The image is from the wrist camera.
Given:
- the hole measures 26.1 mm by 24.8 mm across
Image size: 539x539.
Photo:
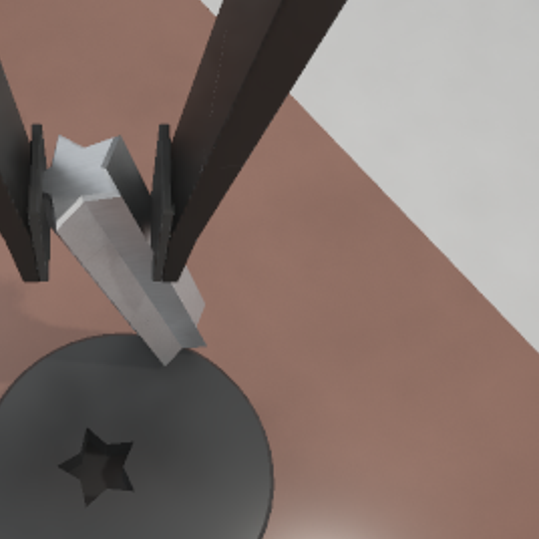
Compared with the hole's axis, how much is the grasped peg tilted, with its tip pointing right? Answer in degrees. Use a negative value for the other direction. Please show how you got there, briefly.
Tip at x=175, y=331
50 mm back along its center line: x=128, y=258
If it were straight, that would be at x=198, y=252
The difference has a component of 67.7 px left
At about 3.84 px/mm, that's 67.7 / 3.84 = 17.6 mm
Its rear end leans asin(17.6 / 50) = 21° that way, so its tip points right
Answer: +21
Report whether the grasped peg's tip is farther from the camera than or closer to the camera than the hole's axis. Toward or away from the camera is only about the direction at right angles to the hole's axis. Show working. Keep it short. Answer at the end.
Tip at x=175, y=331, hole at x=99, y=466
Gap along the axis ≈ 4.2 mm
Pushed straight in, it lands at x=174, y=336
Its miss has a component of 141.5 px farther from the camera
Scale that way ≈ 2.88 px/mm
Offset = 141.5 / 2.88 = 49.1 mm
Answer: farther
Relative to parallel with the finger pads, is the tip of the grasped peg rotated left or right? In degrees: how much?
right, 21°
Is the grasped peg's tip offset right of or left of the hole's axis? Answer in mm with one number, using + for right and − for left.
+16.4
